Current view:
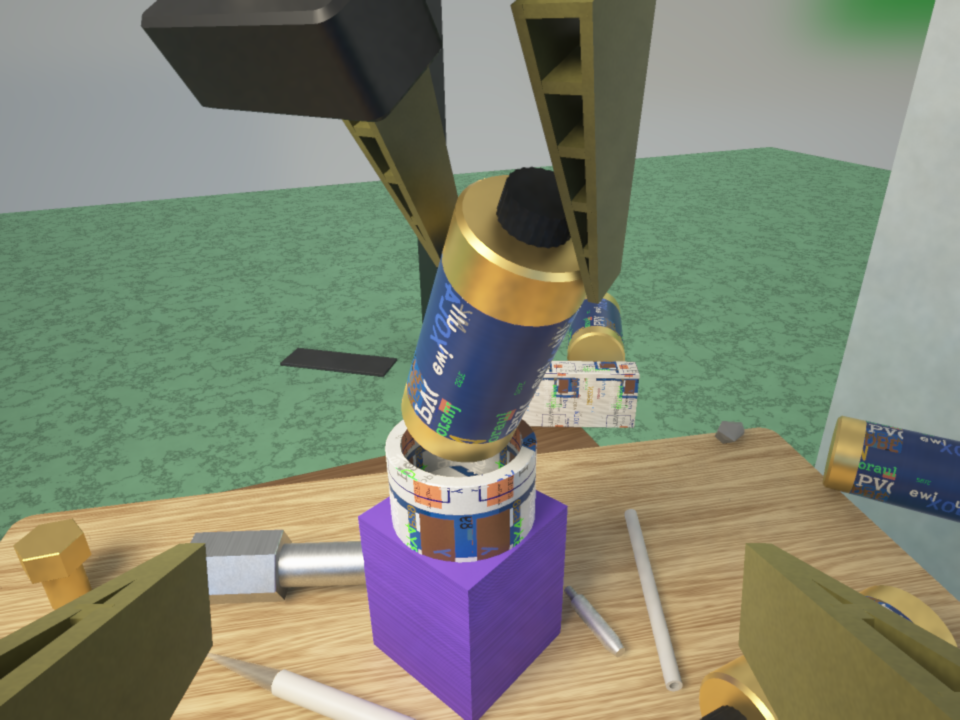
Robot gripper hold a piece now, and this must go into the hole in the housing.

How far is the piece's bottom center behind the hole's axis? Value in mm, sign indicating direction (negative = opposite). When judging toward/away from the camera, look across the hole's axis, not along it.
2.4
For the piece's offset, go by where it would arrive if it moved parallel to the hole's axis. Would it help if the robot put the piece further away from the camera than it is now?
No
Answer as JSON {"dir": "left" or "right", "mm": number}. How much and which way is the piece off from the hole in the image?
{"dir": "left", "mm": 1.0}
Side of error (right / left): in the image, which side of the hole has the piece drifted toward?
Left
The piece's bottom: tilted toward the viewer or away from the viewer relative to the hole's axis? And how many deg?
away, 24°
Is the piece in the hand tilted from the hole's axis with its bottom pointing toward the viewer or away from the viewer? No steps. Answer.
away
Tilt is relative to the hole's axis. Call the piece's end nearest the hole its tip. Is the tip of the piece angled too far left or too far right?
Too far left
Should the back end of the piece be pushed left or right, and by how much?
Left, 14°
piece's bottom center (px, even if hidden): (458, 414)
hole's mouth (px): (461, 440)
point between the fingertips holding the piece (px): (523, 269)
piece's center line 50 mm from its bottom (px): (485, 345)
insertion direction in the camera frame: [0.01, 0.89, 0.45]
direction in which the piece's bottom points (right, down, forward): [-0.25, 0.63, 0.74]
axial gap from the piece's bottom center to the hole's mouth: 13.0 mm
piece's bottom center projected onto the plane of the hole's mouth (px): (459, 437)
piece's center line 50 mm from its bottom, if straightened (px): (454, 315)
